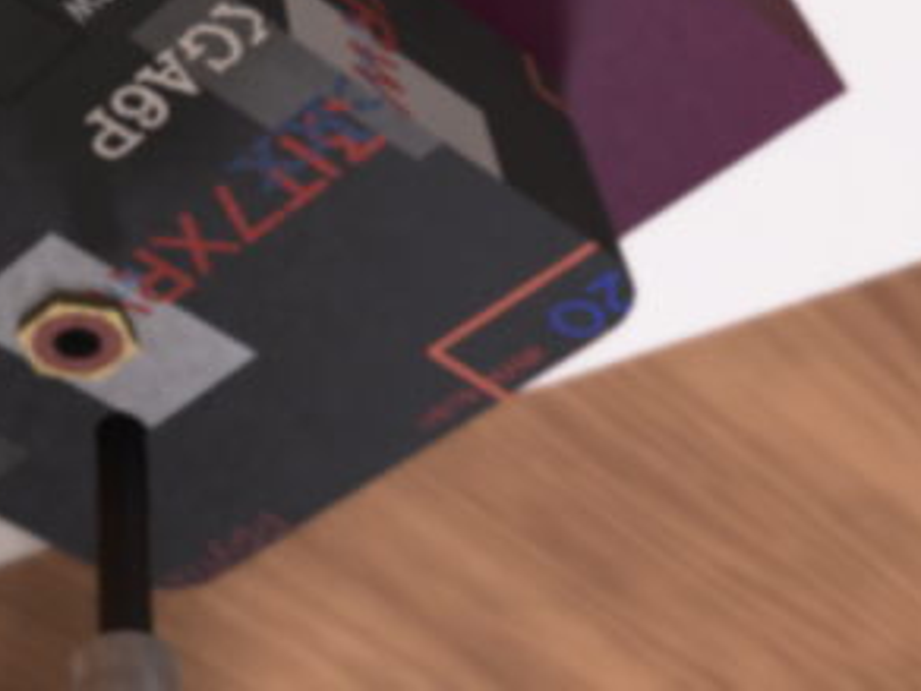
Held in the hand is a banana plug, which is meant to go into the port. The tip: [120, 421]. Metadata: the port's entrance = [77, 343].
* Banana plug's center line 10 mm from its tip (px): [123, 546]
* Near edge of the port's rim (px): [77, 326]
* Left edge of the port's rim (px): [51, 343]
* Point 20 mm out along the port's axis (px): [76, 574]
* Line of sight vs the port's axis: 52.7 degrees
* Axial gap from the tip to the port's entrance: 10.2 mm
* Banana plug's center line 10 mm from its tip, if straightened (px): [123, 546]
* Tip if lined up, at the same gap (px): [77, 452]
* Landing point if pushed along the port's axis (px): [118, 312]

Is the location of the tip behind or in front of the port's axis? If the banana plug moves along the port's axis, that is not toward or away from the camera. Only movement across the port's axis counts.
In front

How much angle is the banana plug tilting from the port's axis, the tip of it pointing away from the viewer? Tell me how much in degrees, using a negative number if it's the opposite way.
0.0
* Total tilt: 0.0 degrees
